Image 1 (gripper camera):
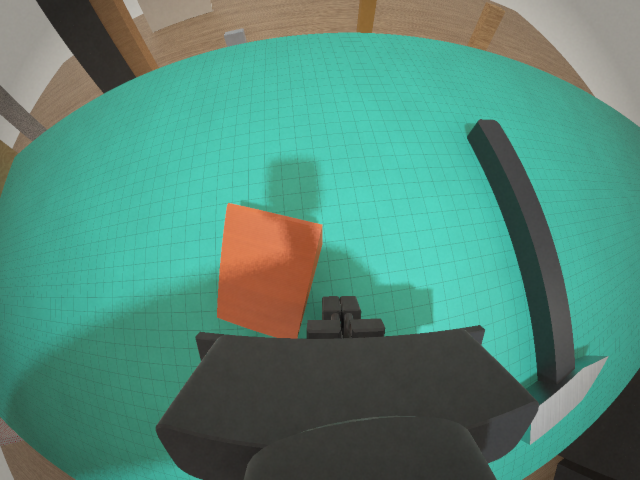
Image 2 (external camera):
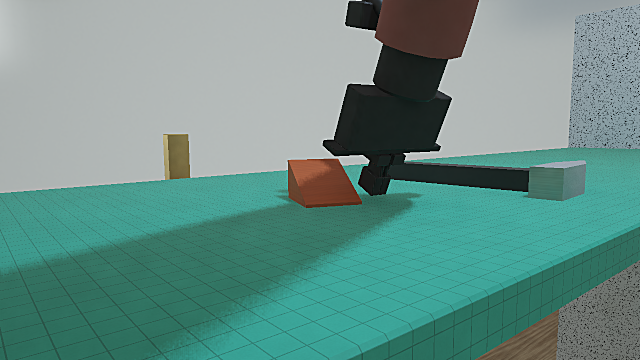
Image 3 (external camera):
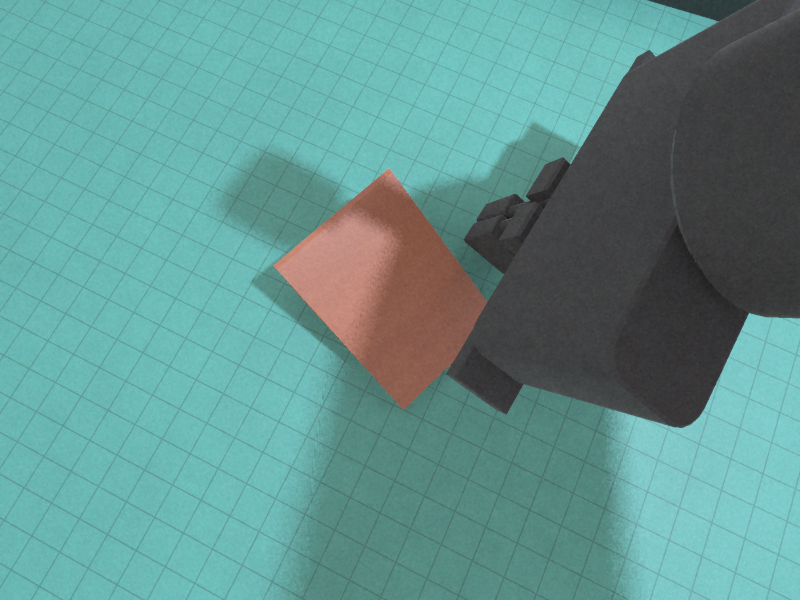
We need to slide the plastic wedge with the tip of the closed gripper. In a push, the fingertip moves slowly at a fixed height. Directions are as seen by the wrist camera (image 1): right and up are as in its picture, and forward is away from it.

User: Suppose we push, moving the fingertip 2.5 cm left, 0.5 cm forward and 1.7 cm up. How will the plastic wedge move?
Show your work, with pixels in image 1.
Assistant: The push goes from (339, 314) to (296, 284).
In image 1, it goes mostly left.
The center of mass is at (269, 264).
The push's line passes through the center of mass.
Pushing left, through the center of mass, slides it with almost no turn.
Answer: It slides along with almost no turn.

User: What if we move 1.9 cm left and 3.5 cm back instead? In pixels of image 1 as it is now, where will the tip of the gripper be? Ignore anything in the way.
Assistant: (303, 336)
